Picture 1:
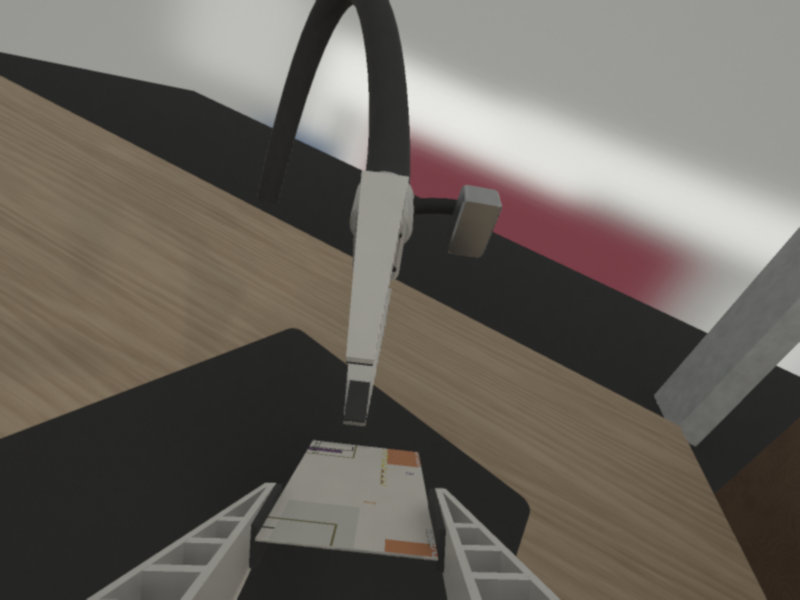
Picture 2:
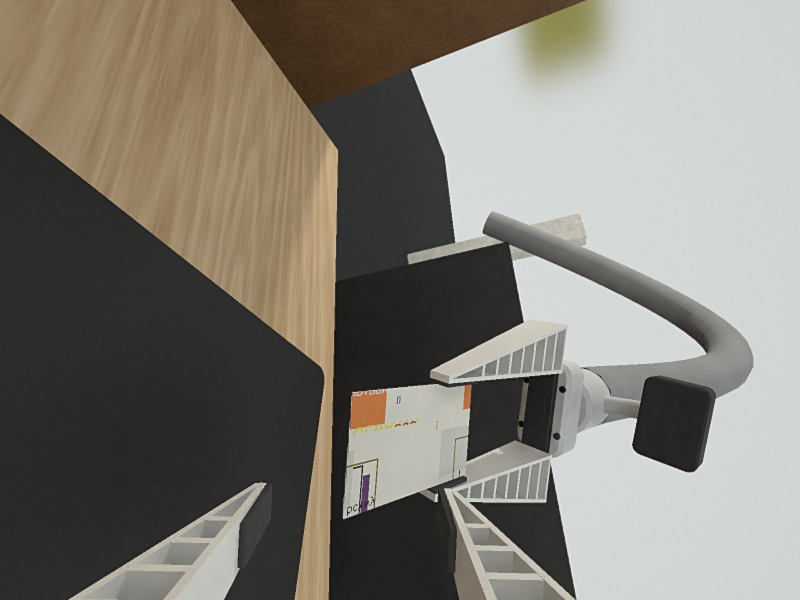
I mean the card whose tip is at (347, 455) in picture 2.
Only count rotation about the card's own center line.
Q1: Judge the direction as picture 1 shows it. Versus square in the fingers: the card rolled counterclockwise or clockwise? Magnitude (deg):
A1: clockwise, 4 degrees

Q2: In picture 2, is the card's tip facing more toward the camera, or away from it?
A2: toward

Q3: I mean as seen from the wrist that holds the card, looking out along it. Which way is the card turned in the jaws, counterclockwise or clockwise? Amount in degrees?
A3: clockwise, 4 degrees

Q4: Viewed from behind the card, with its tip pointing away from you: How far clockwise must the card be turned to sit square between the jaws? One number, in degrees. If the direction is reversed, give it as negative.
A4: -4
